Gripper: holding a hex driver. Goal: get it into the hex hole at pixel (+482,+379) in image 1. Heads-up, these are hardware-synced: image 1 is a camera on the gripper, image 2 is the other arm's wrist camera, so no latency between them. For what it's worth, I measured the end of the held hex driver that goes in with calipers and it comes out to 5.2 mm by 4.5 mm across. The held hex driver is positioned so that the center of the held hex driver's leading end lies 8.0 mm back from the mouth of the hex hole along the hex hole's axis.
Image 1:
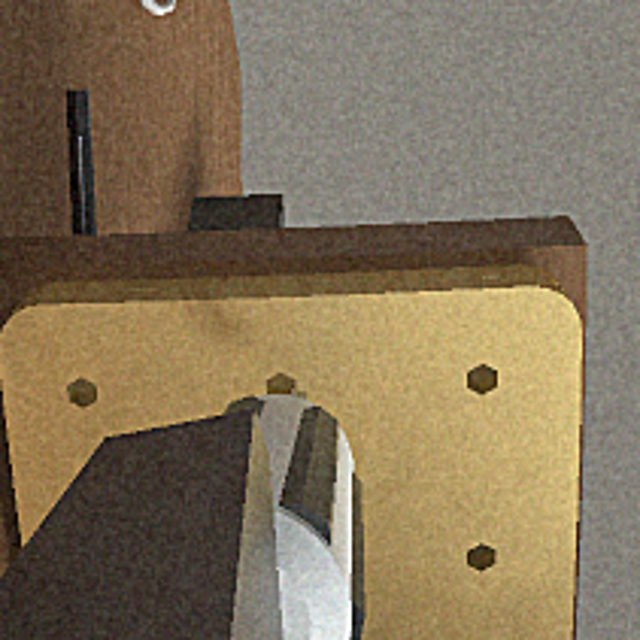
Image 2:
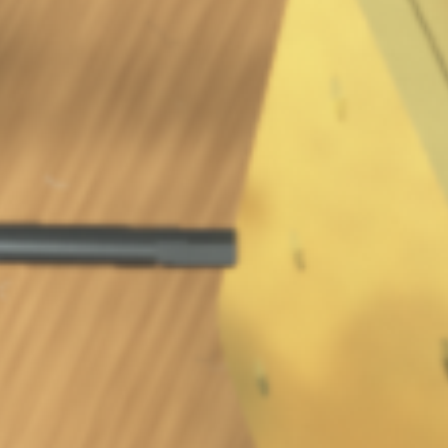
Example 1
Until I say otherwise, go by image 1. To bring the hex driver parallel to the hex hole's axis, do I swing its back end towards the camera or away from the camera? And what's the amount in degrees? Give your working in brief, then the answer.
If it were straight, the hex driver would be seen about 23° from end-on
It's seen about 8° from end-on
Its back end leans 23 - 8 = 15° towards the camera, so its tip points away from the camera
=> 15° away
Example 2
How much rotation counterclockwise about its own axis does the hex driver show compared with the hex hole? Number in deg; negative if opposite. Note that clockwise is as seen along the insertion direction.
11
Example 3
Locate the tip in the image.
x=295, y=403
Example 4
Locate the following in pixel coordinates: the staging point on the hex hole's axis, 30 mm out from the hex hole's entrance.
x=504, y=457
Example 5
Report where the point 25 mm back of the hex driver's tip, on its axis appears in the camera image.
x=288, y=428
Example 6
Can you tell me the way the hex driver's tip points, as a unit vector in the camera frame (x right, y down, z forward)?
[0.05, 0.07, 1.00]
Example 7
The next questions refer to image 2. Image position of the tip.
x=236, y=248
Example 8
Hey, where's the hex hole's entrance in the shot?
x=338, y=99
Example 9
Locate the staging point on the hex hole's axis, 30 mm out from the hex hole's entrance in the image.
x=84, y=150
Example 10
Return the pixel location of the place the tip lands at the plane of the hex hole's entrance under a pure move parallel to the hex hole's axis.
x=298, y=235
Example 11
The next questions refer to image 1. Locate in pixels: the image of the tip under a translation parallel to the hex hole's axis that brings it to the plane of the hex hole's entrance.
x=296, y=384
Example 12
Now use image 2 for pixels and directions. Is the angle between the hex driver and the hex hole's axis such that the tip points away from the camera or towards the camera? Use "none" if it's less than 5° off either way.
towards
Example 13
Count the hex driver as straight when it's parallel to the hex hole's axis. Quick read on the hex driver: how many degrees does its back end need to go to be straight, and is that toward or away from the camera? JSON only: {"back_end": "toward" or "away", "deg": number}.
{"back_end": "toward", "deg": 8}
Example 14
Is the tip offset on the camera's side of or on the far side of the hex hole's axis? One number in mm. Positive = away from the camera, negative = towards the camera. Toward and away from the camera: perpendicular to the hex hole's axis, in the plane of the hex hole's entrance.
27.0
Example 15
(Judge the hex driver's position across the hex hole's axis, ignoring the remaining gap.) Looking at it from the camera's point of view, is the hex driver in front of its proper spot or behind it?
behind
